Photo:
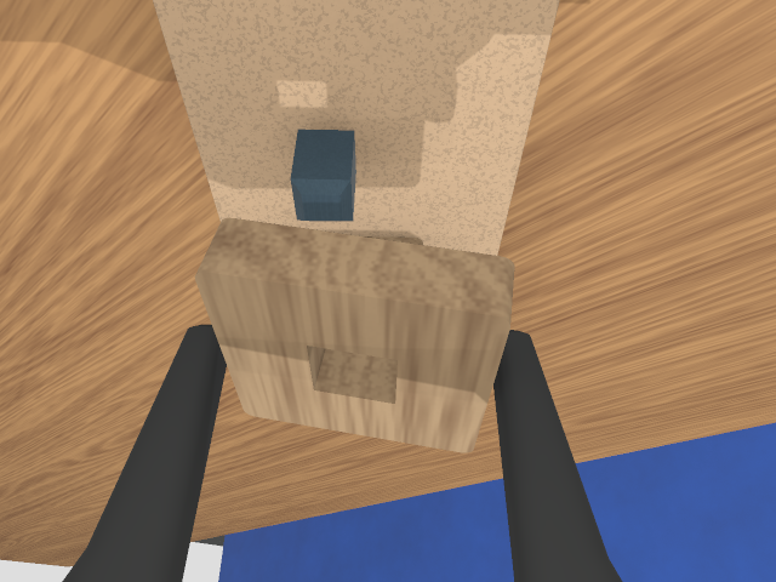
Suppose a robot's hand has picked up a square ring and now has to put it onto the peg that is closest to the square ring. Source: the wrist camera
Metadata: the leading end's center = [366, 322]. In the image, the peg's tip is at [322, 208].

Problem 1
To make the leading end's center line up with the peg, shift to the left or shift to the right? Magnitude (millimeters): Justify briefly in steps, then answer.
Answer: Leading end at [366, 322], peg at [322, 208]
Gap along the axis ≈ 25.5 mm
Pushed straight on, it lands at [370, 210]
Its miss has a component of 48.8 px to the right
Scale that way ≈ 5.25 px/mm
Offset = 48.8 / 5.25 = 9.3 mm
Final answer: Left, 9.3 mm
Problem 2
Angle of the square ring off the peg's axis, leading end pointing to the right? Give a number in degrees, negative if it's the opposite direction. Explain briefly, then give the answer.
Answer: Leading end at [366, 322]
10 mm back along its center line: [353, 373]
If it were straight, that would be at [364, 375]
The difference has a component of 10.5 px to the left
At about 6.35 px/mm, that's 10.5 / 6.35 = 1.7 mm
Its back end leans asin(1.7 / 10) = 10° that way, so its leading end points to the right
Final answer: 10
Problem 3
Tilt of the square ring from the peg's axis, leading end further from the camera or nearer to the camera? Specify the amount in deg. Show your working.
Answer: If it were straight, the square ring would be seen about 57° from end-on
It's seen about 56° from end-on
Its back end leans 57 - 56 = 1° nearer to the camera, so its leading end points further from the camera
Final answer: Further, 1 degree
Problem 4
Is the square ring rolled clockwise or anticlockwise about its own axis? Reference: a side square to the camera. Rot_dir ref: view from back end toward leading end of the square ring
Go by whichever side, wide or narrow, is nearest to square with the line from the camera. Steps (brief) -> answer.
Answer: Across its leading end, its midline runs from [243, 303] to [494, 342]
Square to the camera, that would run from [241, 292] to [489, 352]
So it's rolled about 9° anticlockwise
Final answer: Anticlockwise
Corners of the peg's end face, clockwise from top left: [301, 194], [340, 195], [342, 221], [305, 220]
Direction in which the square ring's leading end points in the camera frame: [0.18, -0.78, 0.60]
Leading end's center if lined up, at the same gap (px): [310, 320]
